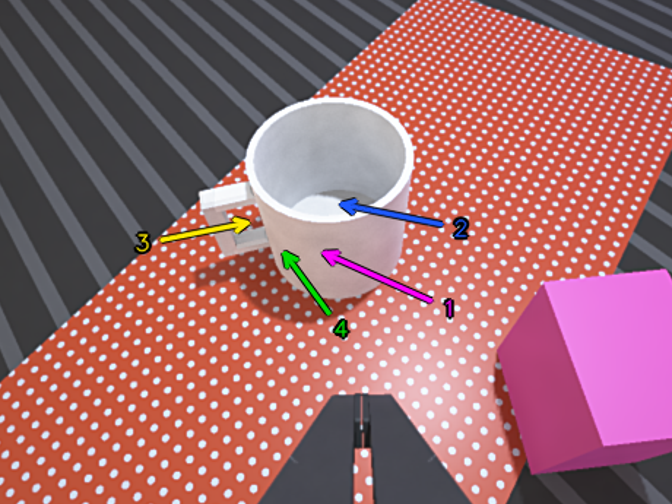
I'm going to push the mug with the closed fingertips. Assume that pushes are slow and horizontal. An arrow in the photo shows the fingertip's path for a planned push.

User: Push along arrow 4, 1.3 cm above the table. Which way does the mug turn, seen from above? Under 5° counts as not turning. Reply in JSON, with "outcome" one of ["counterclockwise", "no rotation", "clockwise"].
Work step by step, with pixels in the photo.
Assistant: The push goes from [328, 313] to [285, 253].
In the photo, it goes mostly up.
The center of mass is at [325, 211]. Projected to the push's height, it's at [327, 231].
The push's line passes left of the center of mass.
Pushing up, left of the center of mass, turns it clockwise.
Answer: {"outcome": "clockwise"}
